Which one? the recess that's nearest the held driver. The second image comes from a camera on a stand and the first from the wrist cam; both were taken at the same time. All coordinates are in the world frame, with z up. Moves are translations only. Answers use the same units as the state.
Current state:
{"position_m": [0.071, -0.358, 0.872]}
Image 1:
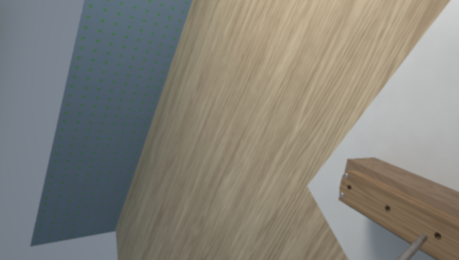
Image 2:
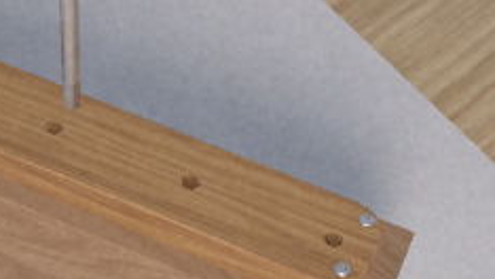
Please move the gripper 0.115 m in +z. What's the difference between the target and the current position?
[0.000, 0.000, 0.115]
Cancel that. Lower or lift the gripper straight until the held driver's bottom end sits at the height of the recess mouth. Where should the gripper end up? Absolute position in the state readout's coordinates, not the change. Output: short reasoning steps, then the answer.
Now at [0.071, -0.358, 0.872]
Move by [0.000, 0.000, -0.012]
x: 0.071 + 0.000 = 0.071
y: -0.358 + 0.000 = -0.358
z: 0.872 - 0.012 = 0.860
Answer: [0.071, -0.358, 0.860]
